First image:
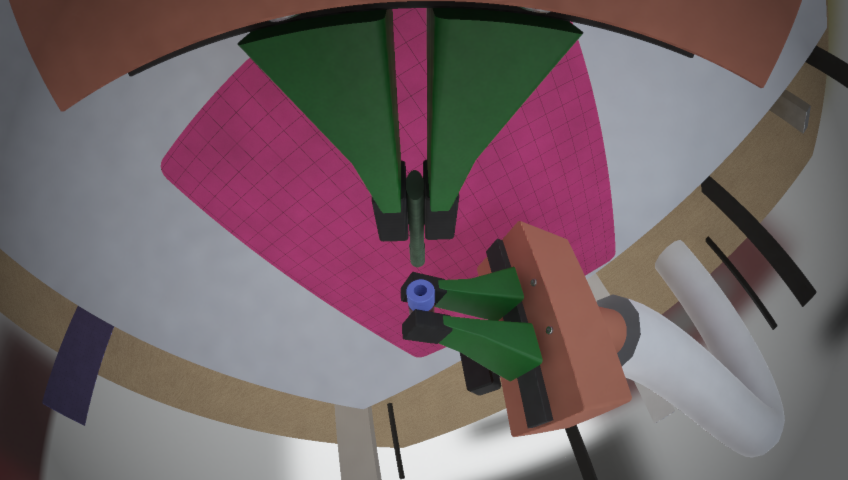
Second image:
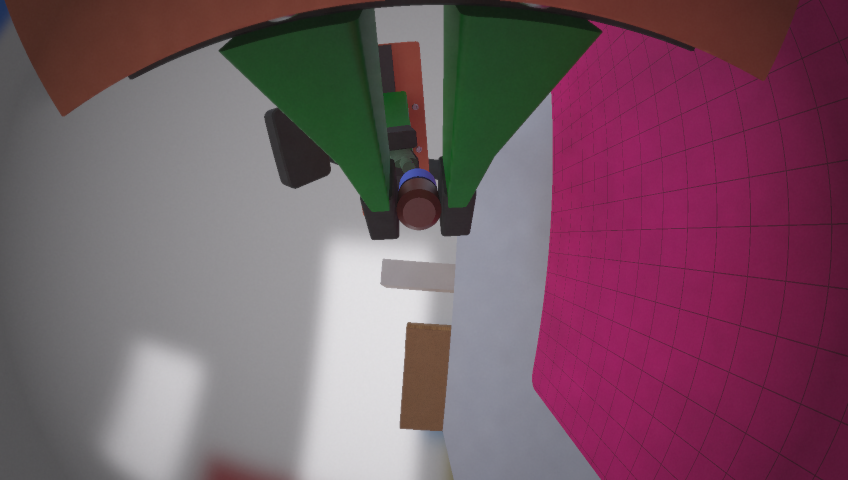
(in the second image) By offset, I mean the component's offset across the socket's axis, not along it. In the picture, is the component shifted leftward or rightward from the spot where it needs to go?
It's shifted leftward.

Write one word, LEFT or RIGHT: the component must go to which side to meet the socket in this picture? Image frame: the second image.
RIGHT

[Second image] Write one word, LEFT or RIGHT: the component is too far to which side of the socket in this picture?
LEFT

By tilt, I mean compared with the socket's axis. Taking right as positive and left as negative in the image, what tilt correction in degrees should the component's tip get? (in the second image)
-9°

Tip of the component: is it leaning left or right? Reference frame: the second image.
Right.
